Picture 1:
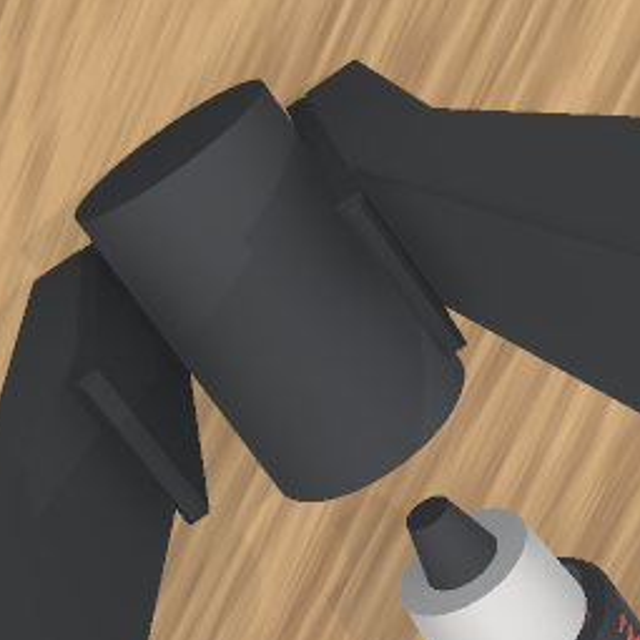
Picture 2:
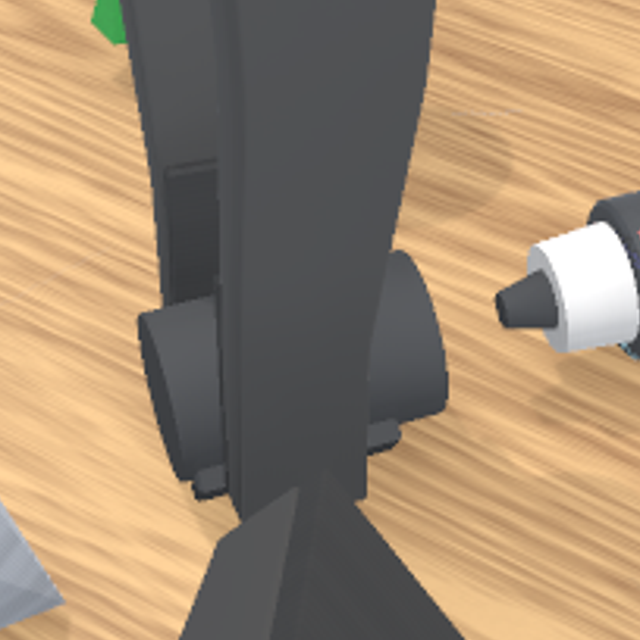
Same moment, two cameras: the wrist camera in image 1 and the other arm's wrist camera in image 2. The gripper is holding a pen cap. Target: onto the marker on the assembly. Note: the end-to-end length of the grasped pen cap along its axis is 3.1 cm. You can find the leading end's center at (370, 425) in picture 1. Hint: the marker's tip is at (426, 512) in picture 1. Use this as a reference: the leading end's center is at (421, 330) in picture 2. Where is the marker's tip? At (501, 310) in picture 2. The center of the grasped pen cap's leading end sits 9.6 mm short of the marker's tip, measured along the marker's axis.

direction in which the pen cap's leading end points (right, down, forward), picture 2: [0.93, -0.23, 0.29]
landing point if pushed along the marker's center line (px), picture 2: (499, 310)
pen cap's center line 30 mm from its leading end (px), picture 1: (172, 154)
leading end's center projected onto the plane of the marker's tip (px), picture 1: (430, 508)
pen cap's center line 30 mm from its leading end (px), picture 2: (165, 396)
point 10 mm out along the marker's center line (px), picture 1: (364, 426)
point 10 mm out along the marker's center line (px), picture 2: (419, 332)
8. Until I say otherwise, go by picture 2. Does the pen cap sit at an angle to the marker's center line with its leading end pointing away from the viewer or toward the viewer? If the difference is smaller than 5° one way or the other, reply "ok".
ok
